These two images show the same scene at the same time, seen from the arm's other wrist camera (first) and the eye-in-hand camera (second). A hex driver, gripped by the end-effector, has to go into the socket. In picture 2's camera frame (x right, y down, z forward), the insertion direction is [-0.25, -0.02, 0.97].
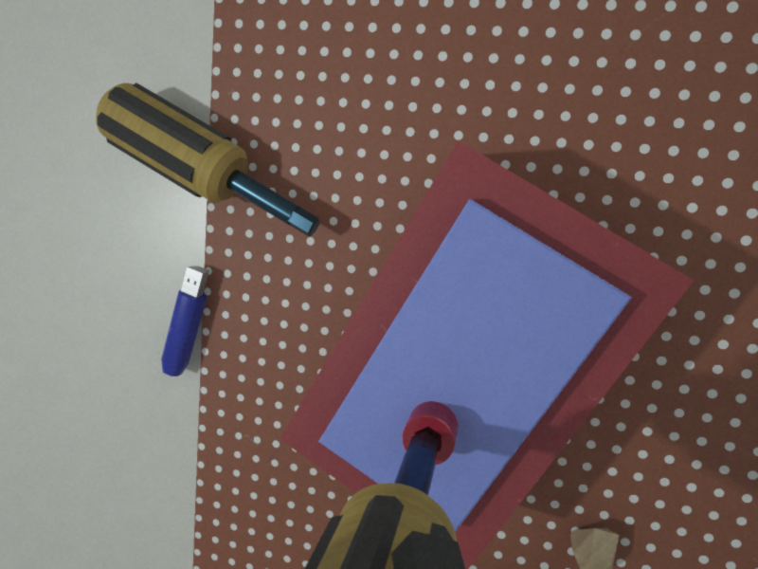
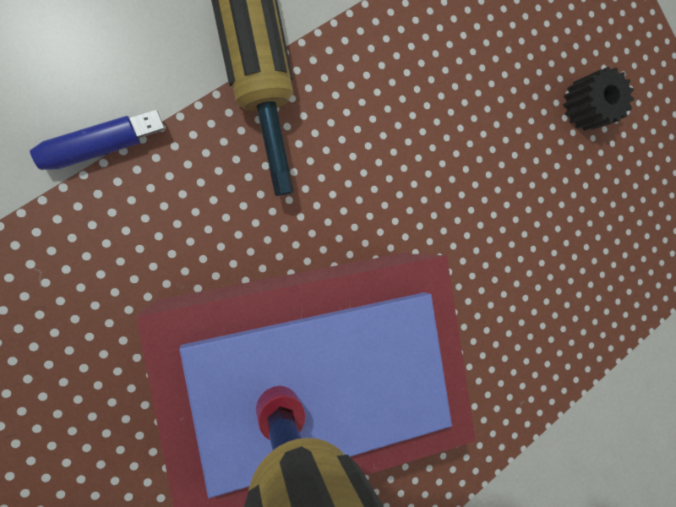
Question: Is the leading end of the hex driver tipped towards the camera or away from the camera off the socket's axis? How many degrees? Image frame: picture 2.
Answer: towards, 1°

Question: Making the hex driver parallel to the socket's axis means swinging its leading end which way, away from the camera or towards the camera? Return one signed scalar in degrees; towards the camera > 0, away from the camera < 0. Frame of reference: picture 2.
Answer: -1

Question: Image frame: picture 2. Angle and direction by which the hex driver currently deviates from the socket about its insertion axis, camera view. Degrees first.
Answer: 3° clockwise

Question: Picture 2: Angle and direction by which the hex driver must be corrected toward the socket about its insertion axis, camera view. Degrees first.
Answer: 3° counterclockwise

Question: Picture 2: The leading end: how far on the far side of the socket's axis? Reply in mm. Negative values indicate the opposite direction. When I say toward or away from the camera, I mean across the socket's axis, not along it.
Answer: -0.5
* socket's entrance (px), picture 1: (427, 441)
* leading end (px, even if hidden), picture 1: (424, 445)
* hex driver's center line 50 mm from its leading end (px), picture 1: (390, 558)
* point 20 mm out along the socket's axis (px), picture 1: (416, 475)
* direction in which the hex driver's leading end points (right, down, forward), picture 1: [0.22, -0.16, 0.96]
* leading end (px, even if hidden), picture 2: (279, 420)
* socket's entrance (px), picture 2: (282, 419)
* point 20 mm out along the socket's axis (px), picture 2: (291, 444)
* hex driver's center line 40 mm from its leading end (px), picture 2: (300, 483)
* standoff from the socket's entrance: 1.3 mm
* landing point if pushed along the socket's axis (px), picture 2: (279, 419)
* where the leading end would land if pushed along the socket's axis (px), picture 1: (425, 443)
